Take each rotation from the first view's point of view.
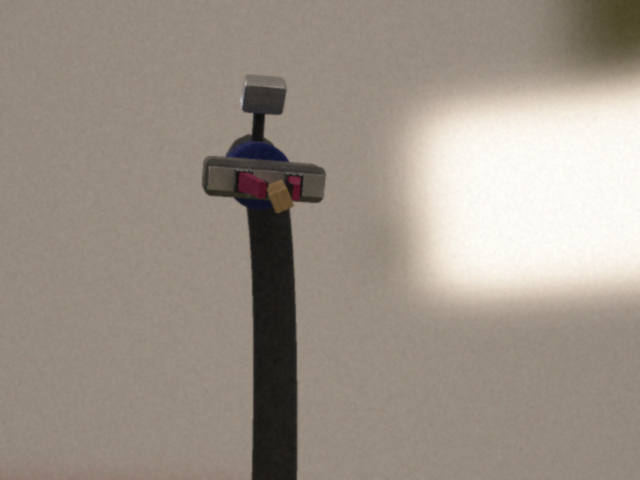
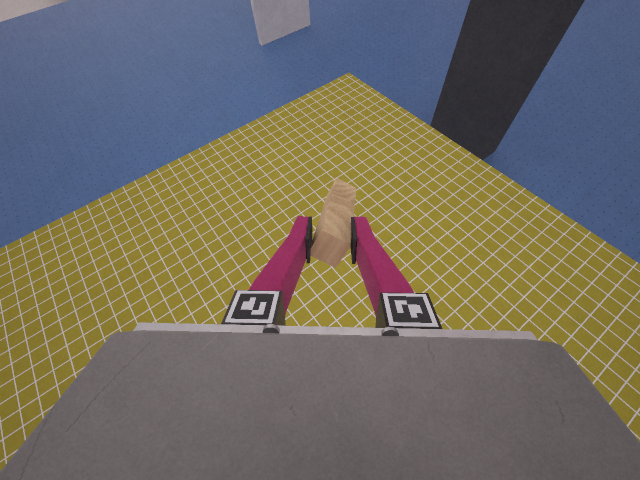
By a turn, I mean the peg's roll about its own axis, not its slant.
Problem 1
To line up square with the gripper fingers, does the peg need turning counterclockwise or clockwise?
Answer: Clockwise

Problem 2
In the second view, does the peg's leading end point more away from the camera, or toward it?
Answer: Away

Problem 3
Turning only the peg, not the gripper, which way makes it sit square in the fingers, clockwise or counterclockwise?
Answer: Clockwise
